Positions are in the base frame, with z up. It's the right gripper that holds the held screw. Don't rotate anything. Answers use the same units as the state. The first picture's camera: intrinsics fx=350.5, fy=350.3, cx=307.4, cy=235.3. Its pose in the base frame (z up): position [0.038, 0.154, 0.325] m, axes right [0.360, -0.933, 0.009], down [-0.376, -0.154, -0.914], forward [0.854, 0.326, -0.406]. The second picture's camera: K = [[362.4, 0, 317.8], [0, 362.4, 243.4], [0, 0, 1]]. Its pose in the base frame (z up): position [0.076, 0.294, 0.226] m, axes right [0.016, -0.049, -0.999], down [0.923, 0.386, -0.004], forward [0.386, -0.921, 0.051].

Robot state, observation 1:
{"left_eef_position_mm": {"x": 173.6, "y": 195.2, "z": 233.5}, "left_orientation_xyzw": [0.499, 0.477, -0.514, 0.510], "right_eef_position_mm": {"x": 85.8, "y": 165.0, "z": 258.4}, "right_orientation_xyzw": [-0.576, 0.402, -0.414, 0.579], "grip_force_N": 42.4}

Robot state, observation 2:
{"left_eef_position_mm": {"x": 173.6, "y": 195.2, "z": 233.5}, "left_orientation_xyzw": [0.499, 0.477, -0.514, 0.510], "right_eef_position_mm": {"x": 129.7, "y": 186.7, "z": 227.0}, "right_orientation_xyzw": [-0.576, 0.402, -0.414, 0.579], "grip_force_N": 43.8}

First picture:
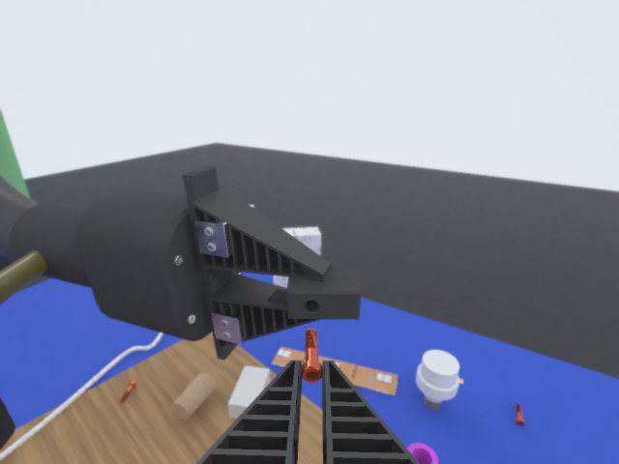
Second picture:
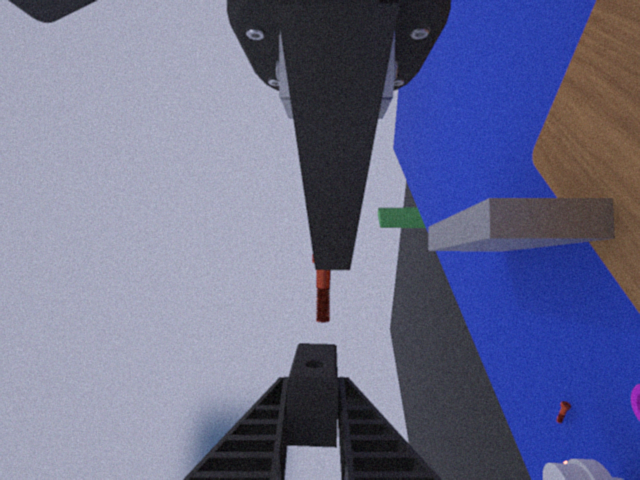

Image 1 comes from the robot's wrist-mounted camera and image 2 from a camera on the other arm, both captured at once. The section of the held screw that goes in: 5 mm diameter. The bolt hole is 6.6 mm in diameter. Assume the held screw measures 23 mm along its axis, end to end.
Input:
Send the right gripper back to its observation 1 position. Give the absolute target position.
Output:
{"x": 85.8, "y": 165.0, "z": 258.4}
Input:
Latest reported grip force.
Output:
43.8 N
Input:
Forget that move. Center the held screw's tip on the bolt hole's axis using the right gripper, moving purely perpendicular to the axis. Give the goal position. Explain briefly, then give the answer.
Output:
Now at {"x": 129.7, "y": 186.7, "z": 227.0}
Move by {"x": 0.0, "y": 0.0, "z": 2.4}
x: 129.7 + 0.0 = 129.7
y: 186.7 + 0.0 = 186.7
z: 227.0 + 2.4 = 229.4
=> {"x": 129.7, "y": 186.7, "z": 229.4}
